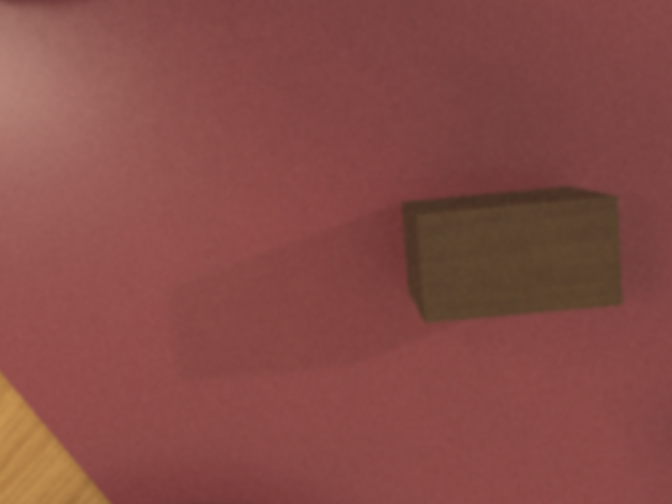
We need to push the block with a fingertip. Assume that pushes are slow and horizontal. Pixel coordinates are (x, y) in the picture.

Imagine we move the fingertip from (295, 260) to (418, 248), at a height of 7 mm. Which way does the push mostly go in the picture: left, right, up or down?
right

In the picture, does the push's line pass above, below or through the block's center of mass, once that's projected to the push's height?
Through it

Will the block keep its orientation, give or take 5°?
Yes
